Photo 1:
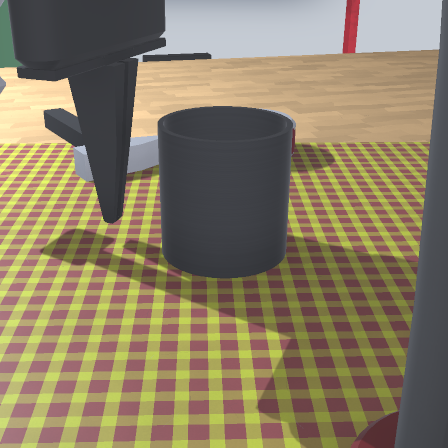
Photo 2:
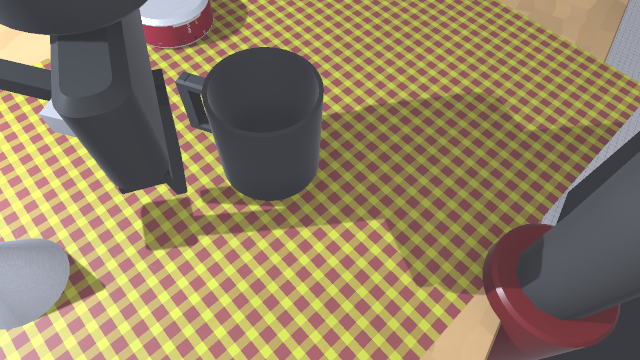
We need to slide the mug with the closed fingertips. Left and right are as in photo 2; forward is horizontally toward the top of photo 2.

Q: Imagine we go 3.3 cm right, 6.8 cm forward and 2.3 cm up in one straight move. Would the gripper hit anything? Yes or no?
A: Yes
